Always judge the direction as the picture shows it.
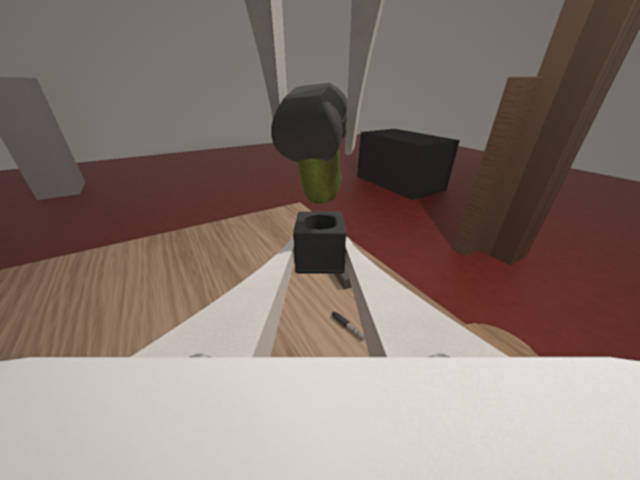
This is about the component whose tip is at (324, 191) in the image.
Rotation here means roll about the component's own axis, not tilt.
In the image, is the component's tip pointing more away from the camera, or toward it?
Away
